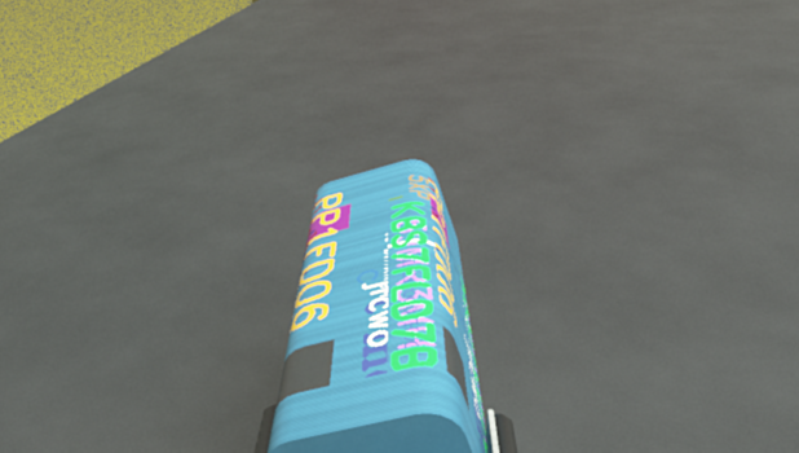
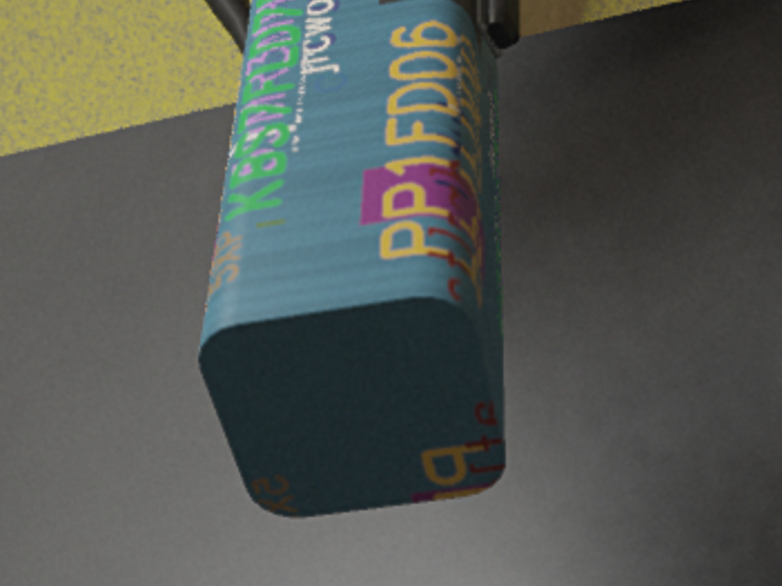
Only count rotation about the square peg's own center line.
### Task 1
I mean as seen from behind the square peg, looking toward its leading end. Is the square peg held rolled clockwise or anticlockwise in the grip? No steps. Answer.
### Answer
anticlockwise
